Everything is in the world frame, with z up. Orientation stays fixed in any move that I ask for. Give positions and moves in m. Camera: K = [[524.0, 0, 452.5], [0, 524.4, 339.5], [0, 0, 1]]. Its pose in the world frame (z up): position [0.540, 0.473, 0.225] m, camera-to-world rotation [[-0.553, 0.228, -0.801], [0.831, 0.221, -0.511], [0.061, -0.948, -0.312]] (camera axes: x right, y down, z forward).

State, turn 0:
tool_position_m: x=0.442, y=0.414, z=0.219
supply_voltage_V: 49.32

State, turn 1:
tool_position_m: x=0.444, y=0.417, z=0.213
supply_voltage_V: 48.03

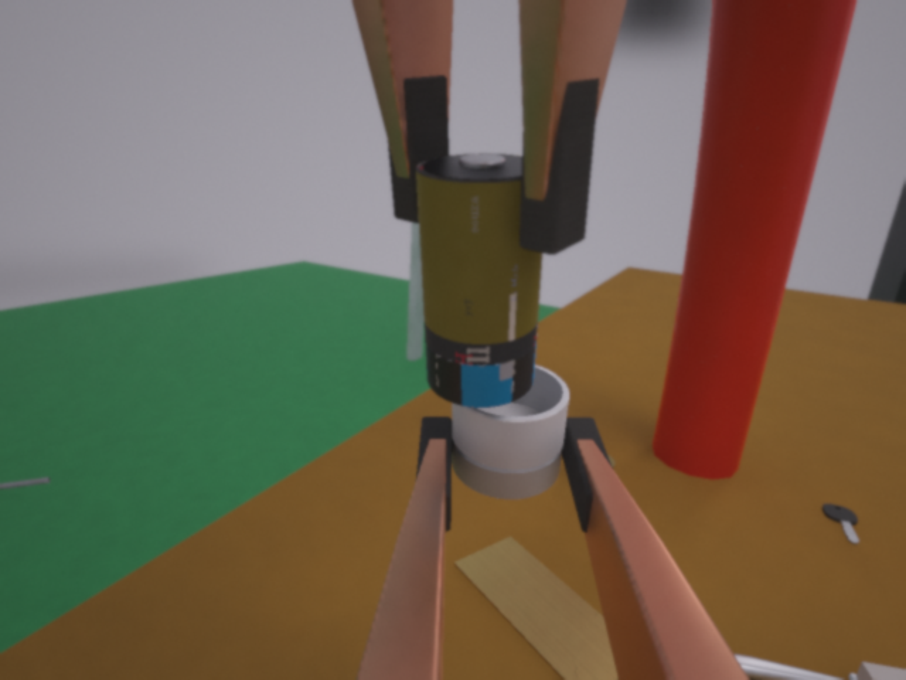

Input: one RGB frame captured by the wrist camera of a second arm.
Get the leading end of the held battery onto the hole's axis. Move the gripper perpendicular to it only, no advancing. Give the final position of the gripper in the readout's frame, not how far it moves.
x=0.436, y=0.422, z=0.214
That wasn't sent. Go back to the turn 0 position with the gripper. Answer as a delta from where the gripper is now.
x=-0.002, y=-0.003, z=0.006
